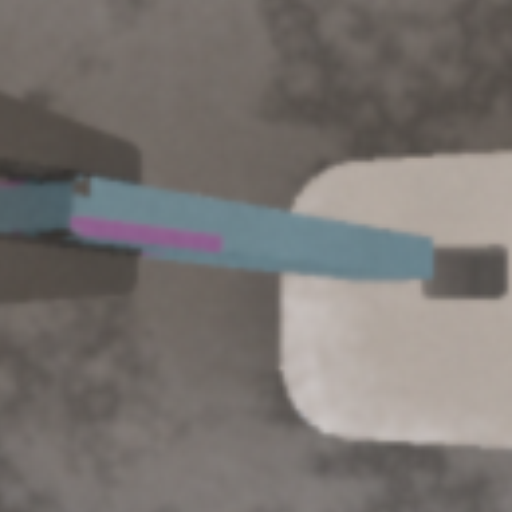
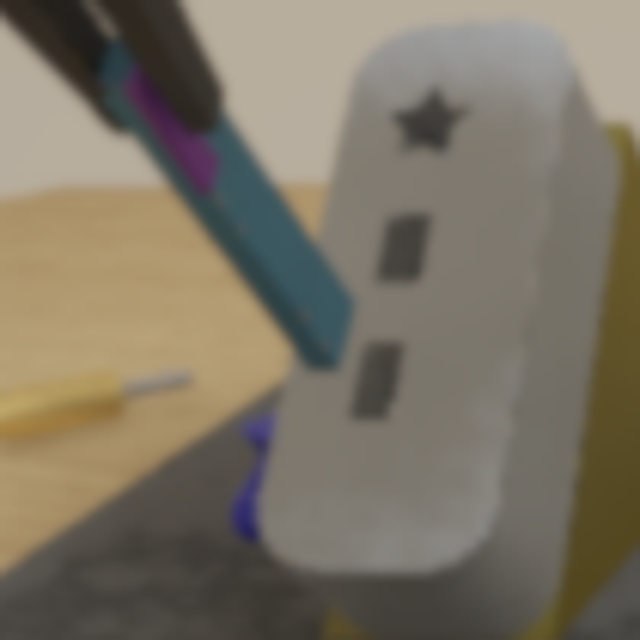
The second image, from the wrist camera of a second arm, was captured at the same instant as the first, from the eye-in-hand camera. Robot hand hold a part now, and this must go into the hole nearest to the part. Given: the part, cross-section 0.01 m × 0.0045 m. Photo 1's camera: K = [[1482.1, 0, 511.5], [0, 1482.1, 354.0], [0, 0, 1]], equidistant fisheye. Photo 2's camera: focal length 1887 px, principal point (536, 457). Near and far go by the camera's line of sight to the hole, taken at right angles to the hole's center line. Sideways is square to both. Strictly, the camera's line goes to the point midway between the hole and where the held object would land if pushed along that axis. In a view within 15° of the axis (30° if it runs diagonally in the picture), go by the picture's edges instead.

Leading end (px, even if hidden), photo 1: (394, 259)
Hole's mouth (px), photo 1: (464, 272)
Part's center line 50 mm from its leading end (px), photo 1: (61, 212)
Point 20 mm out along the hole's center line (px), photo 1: (358, 260)
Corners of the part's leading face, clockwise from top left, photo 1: (357, 243), (432, 241), (431, 276), (356, 276)
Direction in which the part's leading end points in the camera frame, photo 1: [0.44, 0.02, 0.90]
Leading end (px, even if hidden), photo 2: (333, 337)
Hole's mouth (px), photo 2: (377, 380)
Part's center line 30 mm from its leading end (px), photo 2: (228, 190)
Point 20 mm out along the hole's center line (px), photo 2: (315, 303)
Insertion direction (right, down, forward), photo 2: [0.30, 0.42, 0.86]
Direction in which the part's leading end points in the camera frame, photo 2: [0.29, 0.48, 0.83]
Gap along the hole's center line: 13 mm
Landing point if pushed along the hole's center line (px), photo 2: (372, 385)
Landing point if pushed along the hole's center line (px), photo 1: (459, 267)
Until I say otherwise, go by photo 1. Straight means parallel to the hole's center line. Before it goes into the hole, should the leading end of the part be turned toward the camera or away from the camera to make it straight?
toward
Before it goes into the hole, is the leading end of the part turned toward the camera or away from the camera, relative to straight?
away
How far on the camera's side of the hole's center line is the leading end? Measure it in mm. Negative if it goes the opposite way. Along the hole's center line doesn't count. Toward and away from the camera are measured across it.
-1
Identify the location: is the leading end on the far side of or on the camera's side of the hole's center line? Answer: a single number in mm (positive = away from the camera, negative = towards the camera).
1
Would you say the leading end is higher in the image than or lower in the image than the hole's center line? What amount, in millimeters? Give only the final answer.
Higher, 1 mm
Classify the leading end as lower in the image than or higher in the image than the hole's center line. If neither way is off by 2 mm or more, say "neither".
neither
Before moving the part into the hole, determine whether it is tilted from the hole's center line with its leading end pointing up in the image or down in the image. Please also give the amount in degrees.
Down, 1°
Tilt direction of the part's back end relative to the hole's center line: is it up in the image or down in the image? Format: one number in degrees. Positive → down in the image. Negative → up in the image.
-1
